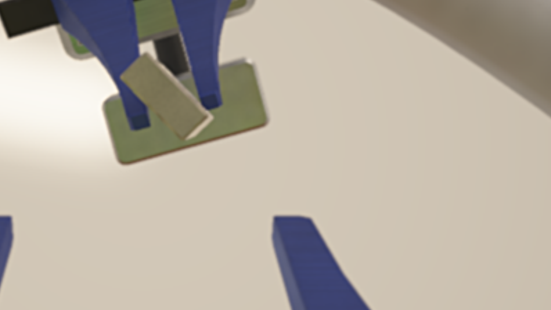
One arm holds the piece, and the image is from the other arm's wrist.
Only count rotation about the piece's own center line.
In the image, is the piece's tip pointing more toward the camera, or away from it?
toward

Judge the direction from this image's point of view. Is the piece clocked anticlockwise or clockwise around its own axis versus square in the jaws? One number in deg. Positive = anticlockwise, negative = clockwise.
29

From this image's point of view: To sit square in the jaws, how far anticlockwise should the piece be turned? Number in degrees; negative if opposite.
-29
